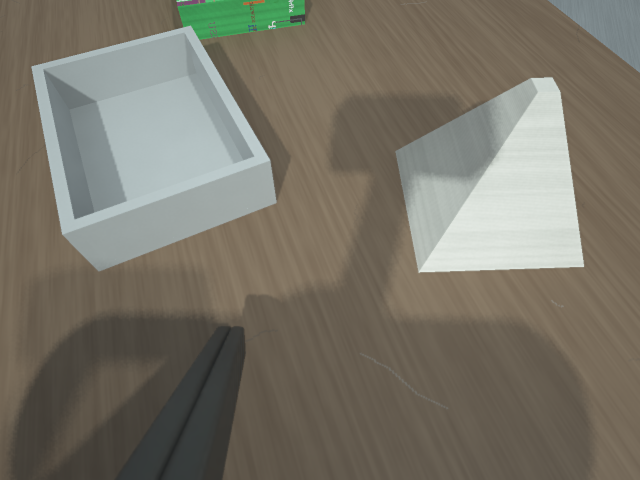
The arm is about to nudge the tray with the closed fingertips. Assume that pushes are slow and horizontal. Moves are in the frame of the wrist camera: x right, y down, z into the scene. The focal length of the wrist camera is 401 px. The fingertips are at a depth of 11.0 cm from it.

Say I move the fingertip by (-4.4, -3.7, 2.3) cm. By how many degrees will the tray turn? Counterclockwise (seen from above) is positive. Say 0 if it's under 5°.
-10

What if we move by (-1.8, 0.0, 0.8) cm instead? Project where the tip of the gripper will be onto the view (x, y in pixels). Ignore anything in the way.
(176, 330)

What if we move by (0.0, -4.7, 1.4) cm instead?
(242, 175)
